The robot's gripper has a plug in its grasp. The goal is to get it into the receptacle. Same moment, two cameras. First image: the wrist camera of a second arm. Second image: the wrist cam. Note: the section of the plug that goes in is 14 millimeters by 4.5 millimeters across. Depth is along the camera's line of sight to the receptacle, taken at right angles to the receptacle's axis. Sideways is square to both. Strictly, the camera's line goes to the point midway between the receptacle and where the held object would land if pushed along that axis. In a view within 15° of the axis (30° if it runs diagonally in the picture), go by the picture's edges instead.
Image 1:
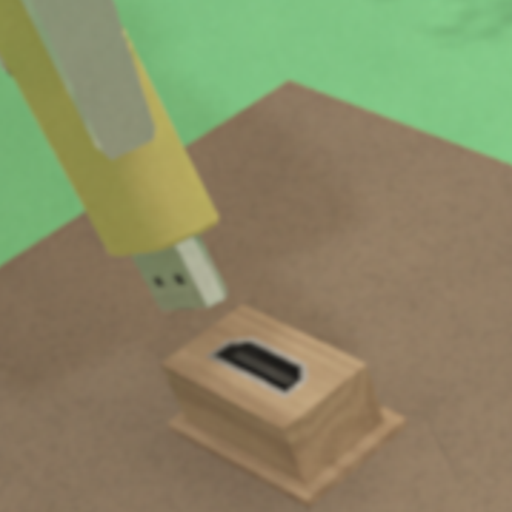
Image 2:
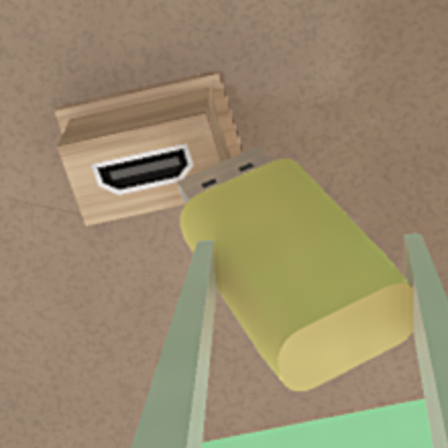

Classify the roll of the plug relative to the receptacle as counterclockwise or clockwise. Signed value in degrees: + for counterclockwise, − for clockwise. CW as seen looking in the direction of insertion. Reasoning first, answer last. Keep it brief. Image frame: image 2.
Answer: Across its tip, its midline runs from (179, 192) to (260, 157)
Matched to the receptacle, that would run from (179, 193) to (260, 156)
So it's rolled about 1° clockwise
=> -1

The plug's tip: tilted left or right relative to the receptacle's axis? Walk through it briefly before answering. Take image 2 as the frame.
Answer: Tip at (220, 174)
30 mm back along its center line: (304, 279)
If it were straight, that would be at (207, 288)
The difference has a component of 95.1 px right
At about 7.66 px/mm, that's 95.1 / 7.66 = 12.4 mm
Its rear end leans asin(12.4 / 30) = 24° that way, so its tip points left
=> Left

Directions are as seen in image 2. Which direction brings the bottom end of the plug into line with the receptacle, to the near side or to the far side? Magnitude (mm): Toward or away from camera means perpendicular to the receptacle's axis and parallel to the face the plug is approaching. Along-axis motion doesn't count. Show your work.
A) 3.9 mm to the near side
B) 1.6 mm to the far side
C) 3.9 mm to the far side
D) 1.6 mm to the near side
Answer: Image 2: tip at (220, 174), receptacle at (144, 170)
Image 1: tip at (198, 303), receptacle at (262, 363)
Let g be the gap along the axis, d the offset away from image 2's camera, and s the offset to the right in image 2
s ≈ 11.8 mm
In image 2 it looks -2.2 mm out along the axis: 0.49 g + 0.87 d - 0.06 s = -2.2
In image 1 it looks 10.0 mm out along the axis: 0.81 g + 0.04 d + 0.59 s = 10.0
Solving: g = 3.9 mm, d = -3.9 mm
=> C

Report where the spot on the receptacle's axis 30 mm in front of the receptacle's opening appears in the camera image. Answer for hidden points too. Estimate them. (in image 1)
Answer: (181, 163)

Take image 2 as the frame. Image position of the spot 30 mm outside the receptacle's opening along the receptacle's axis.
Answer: (116, 280)

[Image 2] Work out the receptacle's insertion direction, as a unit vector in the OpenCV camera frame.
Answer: [0.00, -0.35, 0.94]

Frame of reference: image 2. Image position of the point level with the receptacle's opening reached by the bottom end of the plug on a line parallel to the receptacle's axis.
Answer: (222, 162)

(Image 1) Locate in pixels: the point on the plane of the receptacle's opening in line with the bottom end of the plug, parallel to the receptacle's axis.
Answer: (208, 327)

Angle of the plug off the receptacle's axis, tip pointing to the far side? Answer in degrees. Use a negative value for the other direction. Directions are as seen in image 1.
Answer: -24

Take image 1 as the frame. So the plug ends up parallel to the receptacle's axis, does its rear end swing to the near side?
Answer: Yes
